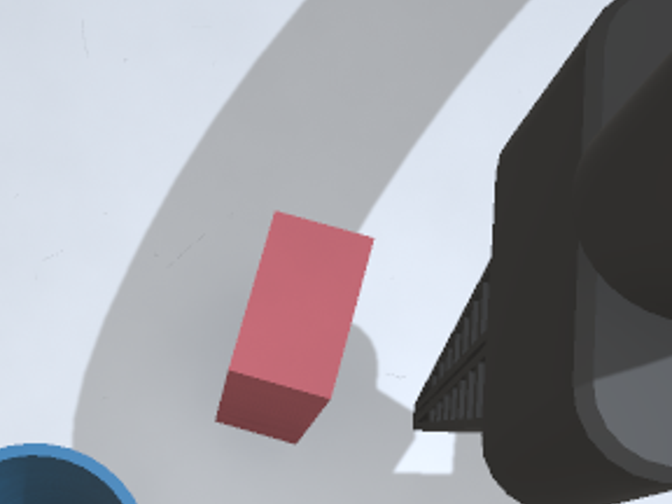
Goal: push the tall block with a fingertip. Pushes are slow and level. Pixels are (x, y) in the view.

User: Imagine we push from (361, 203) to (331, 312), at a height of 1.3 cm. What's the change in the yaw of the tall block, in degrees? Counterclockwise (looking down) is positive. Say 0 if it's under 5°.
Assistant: -18
